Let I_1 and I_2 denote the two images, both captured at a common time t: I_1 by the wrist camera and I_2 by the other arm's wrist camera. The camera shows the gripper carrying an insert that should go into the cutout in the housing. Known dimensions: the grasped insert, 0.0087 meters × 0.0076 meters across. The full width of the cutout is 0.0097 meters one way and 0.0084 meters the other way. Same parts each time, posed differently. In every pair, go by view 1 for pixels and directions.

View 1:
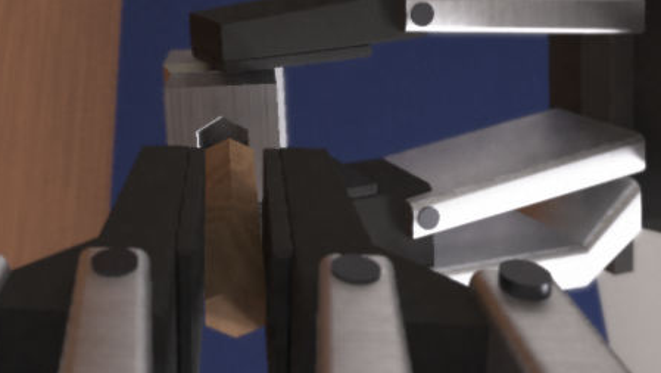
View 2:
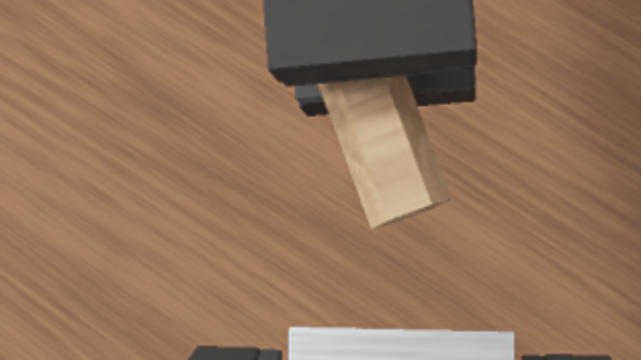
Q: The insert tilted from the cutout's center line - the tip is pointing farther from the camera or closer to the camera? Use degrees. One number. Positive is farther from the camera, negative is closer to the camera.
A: -20
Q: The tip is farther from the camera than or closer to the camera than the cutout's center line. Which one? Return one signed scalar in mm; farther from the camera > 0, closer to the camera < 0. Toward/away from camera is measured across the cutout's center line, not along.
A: -1.2
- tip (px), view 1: [229, 160]
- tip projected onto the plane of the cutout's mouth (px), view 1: [231, 139]

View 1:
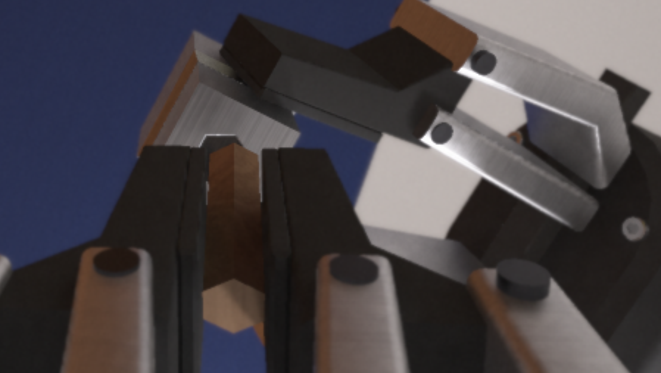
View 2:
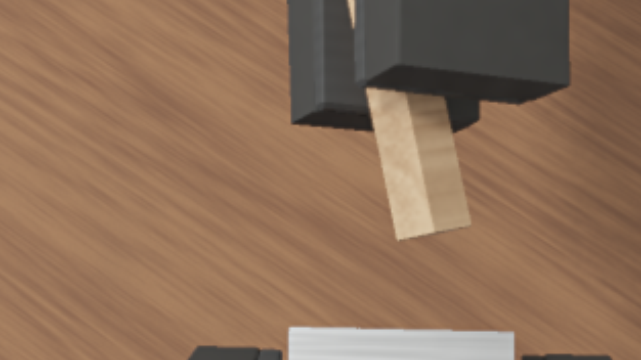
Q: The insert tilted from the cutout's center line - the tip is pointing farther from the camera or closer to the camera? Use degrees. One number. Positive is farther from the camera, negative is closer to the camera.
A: -12
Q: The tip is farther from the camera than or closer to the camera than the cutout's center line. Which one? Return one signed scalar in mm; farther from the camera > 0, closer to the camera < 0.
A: -2.6
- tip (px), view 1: [234, 166]
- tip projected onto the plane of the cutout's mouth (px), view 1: [230, 143]
